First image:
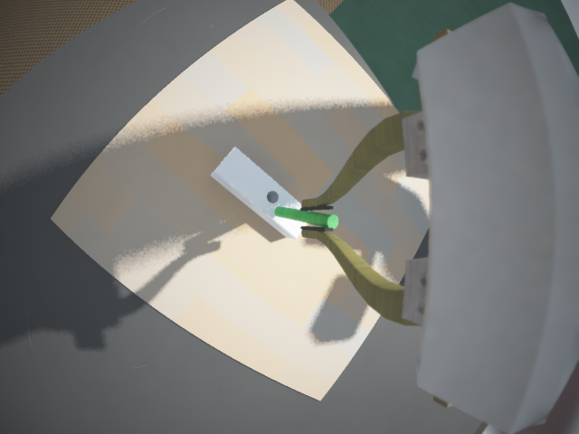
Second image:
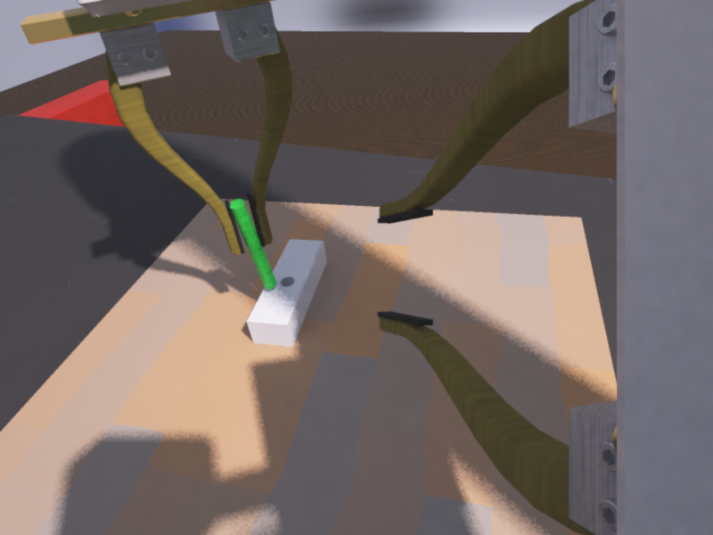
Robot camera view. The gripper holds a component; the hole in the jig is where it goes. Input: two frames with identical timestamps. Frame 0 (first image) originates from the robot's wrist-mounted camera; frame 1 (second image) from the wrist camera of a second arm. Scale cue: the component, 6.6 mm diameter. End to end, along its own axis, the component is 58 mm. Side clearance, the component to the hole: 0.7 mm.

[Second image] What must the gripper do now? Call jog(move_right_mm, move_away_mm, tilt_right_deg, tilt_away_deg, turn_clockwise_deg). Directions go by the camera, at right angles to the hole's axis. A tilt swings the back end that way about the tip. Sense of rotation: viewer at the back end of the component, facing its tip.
jog(8.5, 3.6, 5, 7, 0)
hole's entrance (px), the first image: [272, 197]
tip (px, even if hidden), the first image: [276, 211]
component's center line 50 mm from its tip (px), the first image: [323, 219]
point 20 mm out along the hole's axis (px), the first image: [285, 194]
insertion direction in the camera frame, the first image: [-0.41, 0.00, 0.91]
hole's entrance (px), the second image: [287, 281]
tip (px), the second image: [272, 289]
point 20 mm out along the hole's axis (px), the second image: [280, 251]
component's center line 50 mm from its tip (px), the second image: [242, 217]
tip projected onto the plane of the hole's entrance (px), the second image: [272, 289]
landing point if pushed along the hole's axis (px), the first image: [275, 211]
